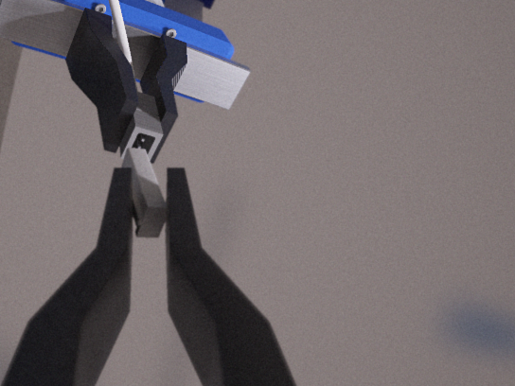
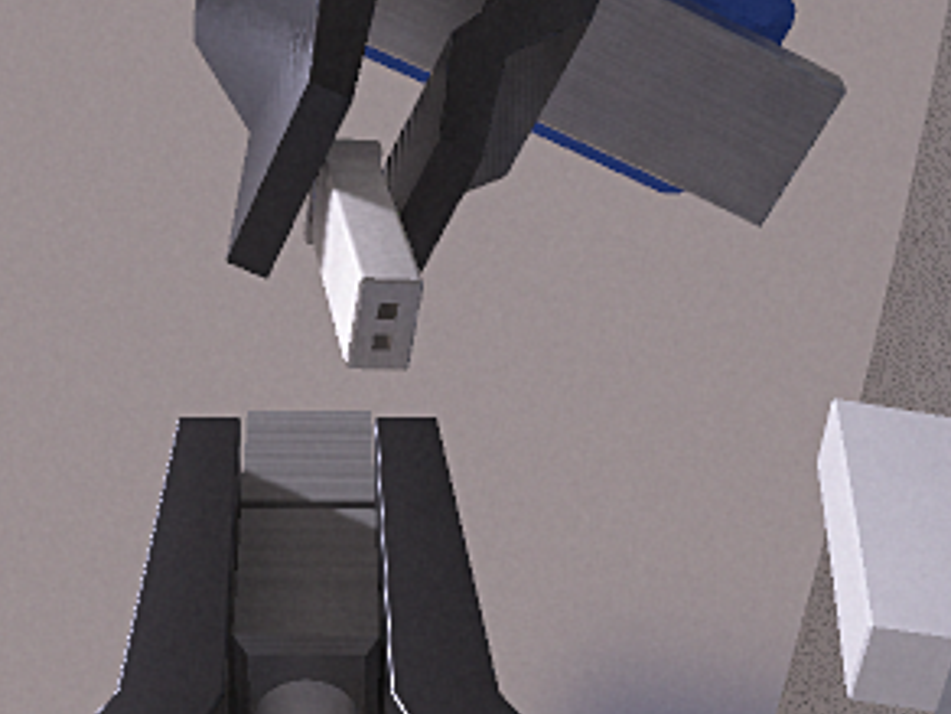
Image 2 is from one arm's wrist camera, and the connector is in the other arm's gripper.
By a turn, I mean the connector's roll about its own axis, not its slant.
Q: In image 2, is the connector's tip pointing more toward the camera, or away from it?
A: toward
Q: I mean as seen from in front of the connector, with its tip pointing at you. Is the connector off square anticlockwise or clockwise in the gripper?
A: anticlockwise
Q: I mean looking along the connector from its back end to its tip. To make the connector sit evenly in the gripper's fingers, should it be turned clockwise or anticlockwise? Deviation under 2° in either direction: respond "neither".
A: anticlockwise
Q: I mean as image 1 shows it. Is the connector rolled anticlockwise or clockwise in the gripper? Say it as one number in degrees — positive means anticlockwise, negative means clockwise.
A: -16
